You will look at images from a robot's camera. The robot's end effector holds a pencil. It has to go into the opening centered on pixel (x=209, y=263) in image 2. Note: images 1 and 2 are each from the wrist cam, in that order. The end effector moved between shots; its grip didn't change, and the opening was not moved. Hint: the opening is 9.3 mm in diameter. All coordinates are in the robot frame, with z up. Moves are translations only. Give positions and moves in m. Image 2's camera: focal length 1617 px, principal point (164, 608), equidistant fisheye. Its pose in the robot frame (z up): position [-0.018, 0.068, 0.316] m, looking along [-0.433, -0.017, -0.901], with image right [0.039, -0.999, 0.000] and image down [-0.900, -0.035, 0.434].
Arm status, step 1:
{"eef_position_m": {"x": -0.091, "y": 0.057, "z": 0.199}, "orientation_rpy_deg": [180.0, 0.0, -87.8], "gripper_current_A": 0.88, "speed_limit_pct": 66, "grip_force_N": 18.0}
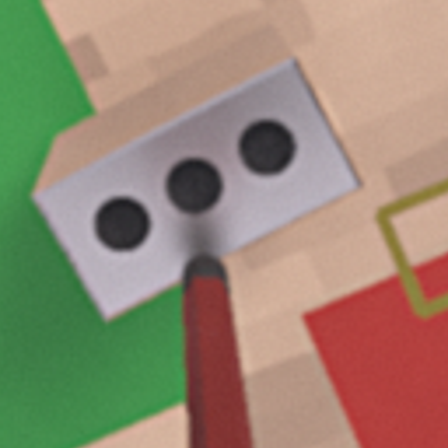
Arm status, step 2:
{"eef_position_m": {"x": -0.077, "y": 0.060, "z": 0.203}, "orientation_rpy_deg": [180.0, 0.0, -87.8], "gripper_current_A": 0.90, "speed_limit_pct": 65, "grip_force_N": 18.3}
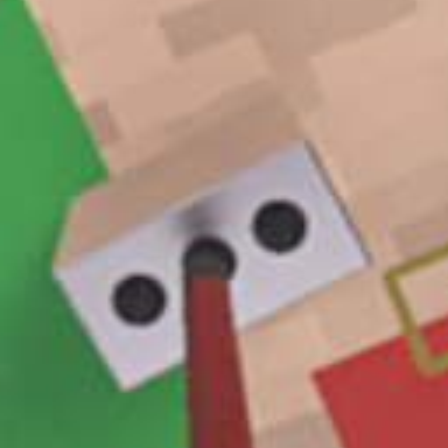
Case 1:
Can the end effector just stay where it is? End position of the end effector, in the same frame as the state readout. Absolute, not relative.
{"x": -0.077, "y": 0.060, "z": 0.203}
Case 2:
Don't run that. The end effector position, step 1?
{"x": -0.091, "y": 0.057, "z": 0.199}
